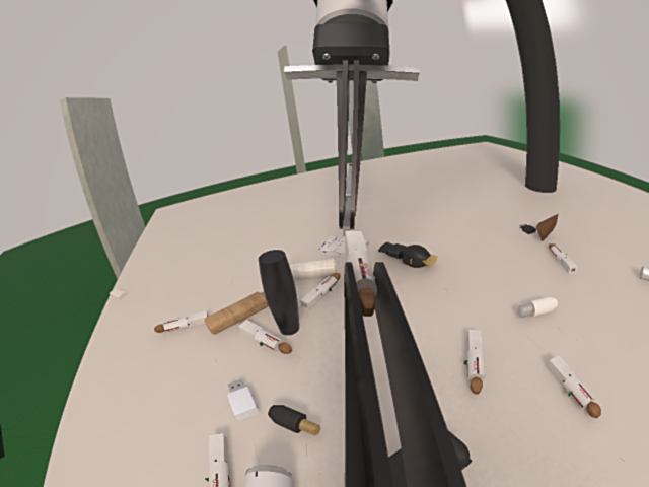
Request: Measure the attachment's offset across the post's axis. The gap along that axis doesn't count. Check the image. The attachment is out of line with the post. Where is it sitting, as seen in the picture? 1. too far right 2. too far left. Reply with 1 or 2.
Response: 1

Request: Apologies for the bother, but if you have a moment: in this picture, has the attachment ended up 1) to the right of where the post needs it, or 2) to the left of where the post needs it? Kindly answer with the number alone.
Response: 1

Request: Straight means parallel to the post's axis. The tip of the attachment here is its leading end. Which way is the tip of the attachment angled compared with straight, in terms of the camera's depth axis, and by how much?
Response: Away from the camera, 1.8°

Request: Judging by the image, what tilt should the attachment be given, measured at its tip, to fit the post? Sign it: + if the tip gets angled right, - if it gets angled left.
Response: 7.3°
